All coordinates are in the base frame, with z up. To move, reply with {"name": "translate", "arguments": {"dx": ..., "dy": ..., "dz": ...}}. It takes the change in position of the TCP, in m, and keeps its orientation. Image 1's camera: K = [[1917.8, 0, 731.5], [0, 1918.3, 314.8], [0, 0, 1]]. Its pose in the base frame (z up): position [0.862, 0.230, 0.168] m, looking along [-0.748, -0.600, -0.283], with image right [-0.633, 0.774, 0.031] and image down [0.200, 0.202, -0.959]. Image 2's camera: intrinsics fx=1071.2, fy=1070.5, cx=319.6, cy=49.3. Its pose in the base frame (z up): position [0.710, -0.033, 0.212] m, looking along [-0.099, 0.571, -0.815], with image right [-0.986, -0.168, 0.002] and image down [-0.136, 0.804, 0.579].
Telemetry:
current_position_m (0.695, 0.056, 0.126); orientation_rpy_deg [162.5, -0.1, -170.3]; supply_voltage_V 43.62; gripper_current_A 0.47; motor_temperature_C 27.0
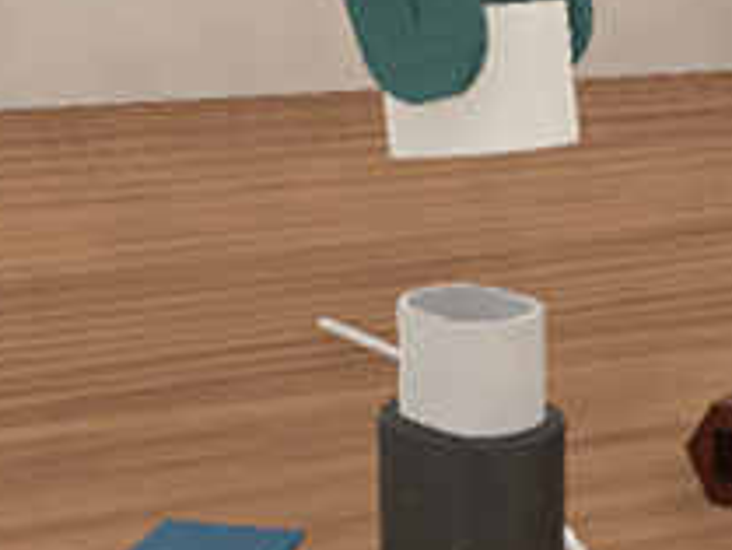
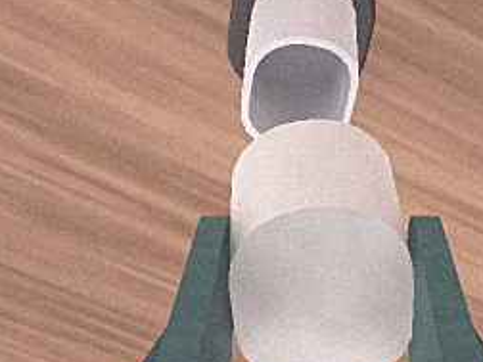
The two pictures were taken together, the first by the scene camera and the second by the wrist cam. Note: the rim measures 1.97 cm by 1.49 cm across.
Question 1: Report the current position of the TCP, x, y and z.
(0.695, 0.056, 0.126)
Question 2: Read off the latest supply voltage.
43.62 V
